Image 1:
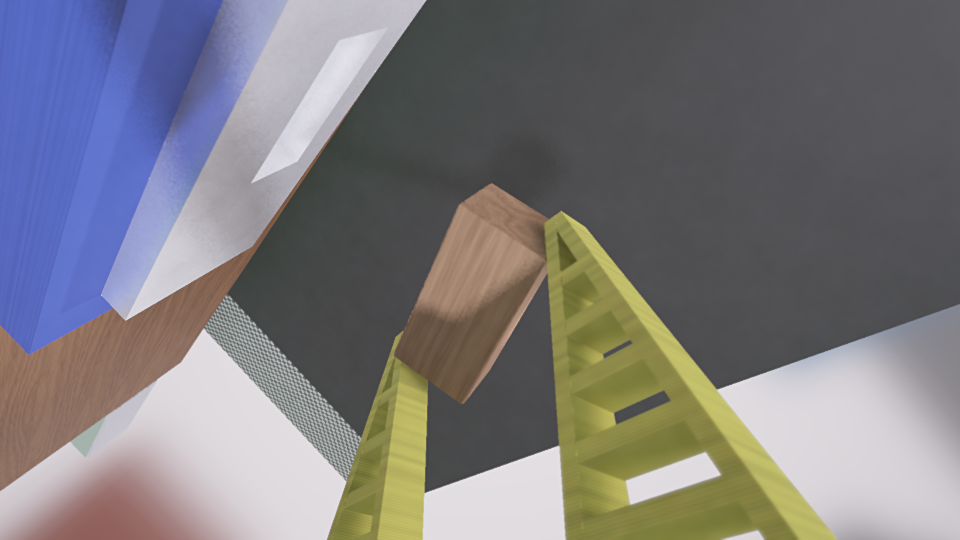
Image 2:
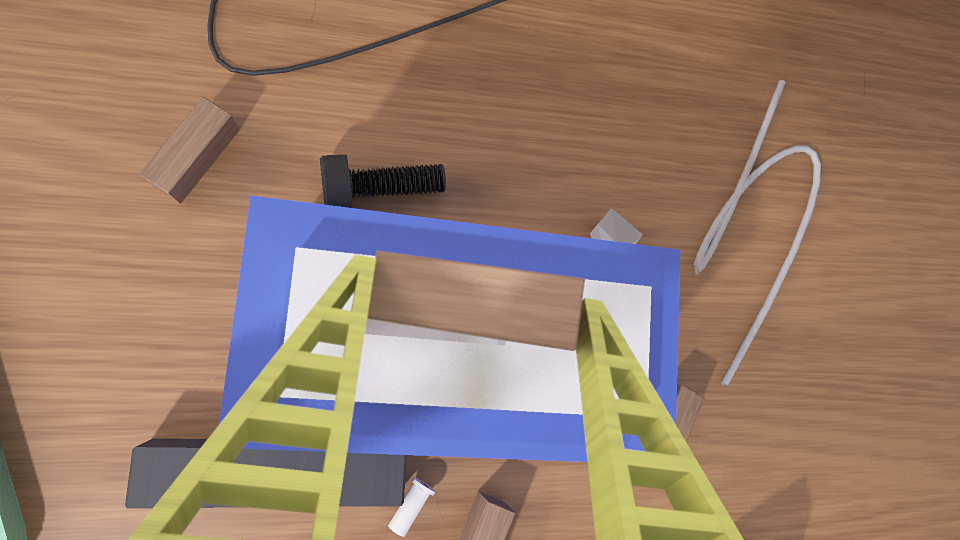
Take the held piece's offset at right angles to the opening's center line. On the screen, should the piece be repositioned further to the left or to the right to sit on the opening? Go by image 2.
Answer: It should be repositioned further to the left.
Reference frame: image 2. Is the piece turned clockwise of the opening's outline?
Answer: Yes.
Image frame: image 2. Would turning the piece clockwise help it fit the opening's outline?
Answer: No.
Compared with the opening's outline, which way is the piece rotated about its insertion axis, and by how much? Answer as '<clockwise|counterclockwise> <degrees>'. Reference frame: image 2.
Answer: clockwise 4.4
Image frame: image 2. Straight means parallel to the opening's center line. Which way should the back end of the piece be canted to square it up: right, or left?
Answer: It should be canted right.
